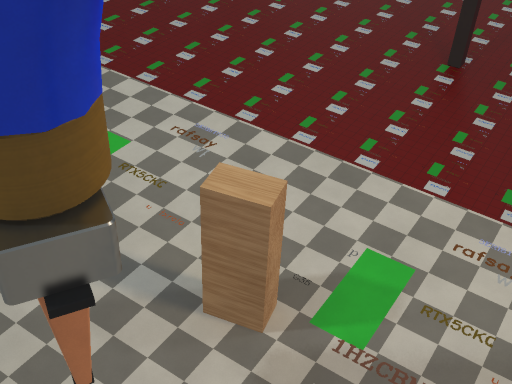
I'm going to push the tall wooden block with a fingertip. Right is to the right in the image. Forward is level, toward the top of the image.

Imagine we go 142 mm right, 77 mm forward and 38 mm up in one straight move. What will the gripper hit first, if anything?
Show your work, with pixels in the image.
Path of the gripper's tip: (83, 379) to (311, 252)
Height above the table: 57 mm to 96 mm
Nothing is in the way.
Answer: Nothing
